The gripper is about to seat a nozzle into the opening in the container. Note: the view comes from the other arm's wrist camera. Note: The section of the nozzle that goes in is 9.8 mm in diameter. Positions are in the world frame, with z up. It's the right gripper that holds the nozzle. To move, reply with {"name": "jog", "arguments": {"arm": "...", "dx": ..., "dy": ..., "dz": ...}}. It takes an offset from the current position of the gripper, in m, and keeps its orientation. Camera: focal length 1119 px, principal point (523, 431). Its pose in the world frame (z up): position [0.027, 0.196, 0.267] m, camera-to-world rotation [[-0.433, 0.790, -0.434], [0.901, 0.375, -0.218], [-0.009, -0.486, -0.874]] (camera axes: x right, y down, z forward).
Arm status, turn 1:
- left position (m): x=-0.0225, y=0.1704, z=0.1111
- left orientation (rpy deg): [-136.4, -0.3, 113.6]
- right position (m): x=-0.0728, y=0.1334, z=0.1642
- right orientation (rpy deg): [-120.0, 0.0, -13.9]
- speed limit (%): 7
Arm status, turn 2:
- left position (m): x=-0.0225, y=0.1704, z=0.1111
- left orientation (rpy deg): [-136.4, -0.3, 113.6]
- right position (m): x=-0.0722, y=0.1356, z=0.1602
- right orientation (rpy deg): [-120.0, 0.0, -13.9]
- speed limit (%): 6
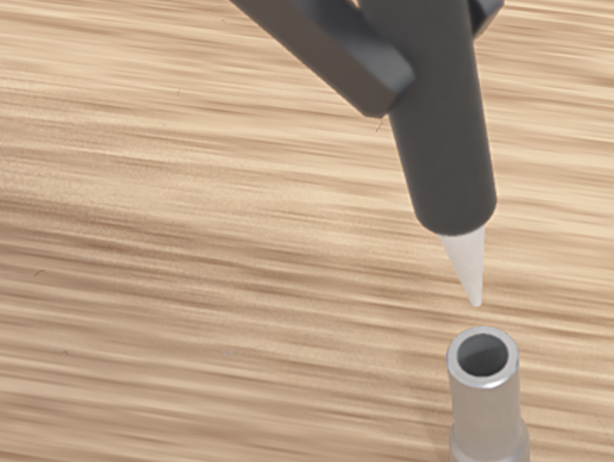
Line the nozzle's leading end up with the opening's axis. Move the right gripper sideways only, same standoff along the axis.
{"name": "jog", "arguments": {"arm": "right", "dx": -0.0006, "dy": 0.0001, "dz": 0.0000}}

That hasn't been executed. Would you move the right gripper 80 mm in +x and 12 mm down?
{"name": "jog", "arguments": {"arm": "right", "dx": 0.0800, "dy": 0.0000, "dz": -0.0120}}
